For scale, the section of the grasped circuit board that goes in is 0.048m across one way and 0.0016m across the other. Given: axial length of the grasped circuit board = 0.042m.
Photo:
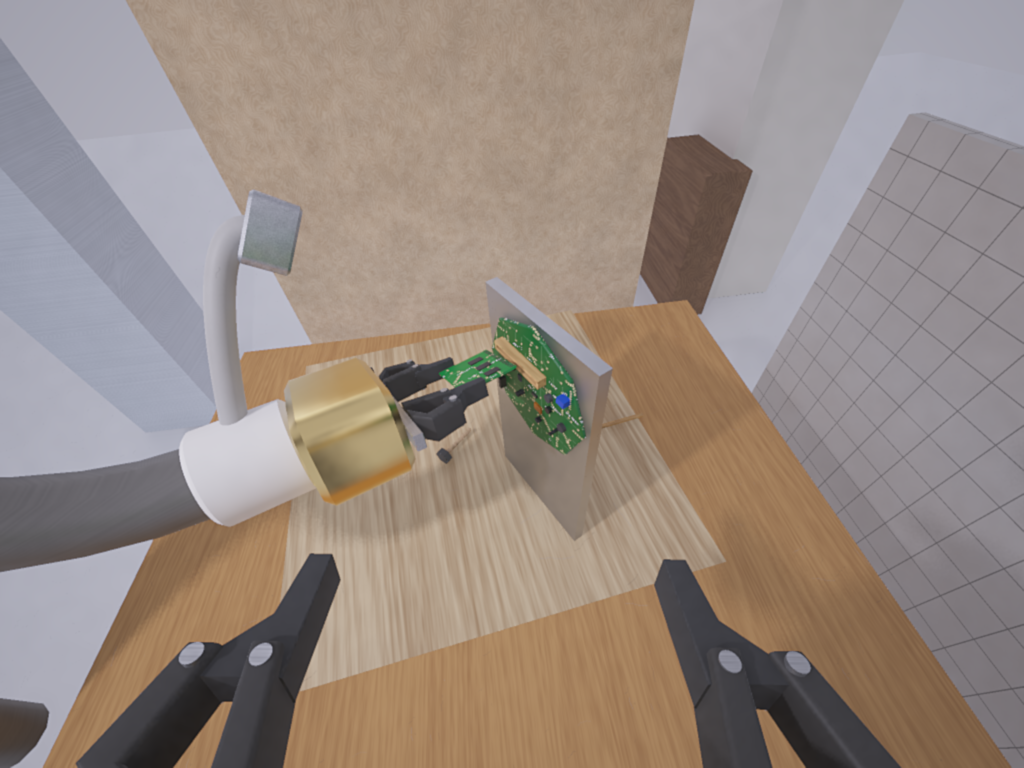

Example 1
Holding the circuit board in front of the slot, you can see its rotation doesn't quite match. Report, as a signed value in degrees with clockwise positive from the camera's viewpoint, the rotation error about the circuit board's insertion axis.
-22 degrees
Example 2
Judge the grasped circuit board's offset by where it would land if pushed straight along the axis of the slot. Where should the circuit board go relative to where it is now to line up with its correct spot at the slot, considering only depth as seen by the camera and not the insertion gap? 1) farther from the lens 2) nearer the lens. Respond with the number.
2
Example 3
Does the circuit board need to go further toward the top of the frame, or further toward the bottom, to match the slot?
Further toward the bottom
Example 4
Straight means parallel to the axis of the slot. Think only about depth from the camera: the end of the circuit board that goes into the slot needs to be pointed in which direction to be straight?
Away from the camera
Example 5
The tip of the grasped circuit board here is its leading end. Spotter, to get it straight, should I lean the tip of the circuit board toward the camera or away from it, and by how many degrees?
Away from the camera, 2°
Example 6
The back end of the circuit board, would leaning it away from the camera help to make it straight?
No
